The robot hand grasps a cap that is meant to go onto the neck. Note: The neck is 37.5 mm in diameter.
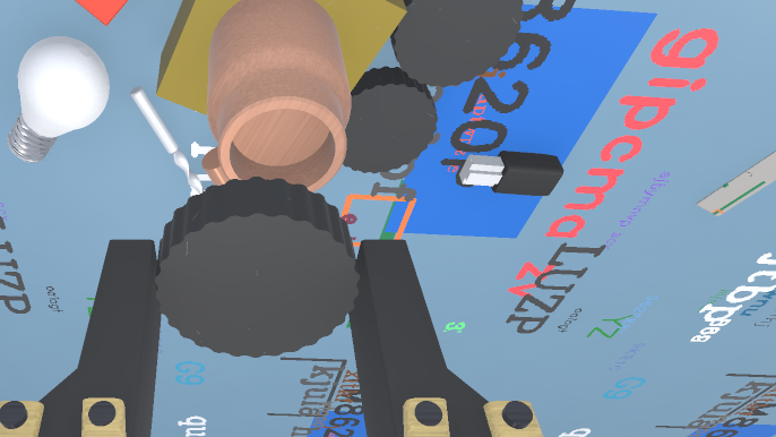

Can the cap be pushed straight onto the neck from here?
Not yet. Tilt the cap's rear end 6° away from the camera, pivoting on its leading end. Move the cap 8 mm right and 8 mm away from the camera. Then push it straight on.
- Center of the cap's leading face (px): (255, 256)
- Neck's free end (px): (282, 154)
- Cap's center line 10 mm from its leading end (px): (256, 287)
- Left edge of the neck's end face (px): (220, 158)
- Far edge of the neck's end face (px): (283, 200)
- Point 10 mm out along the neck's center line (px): (284, 177)
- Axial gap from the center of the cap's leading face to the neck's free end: 47 mm
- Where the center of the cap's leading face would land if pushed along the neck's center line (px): (251, 132)
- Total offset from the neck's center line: 12 mm
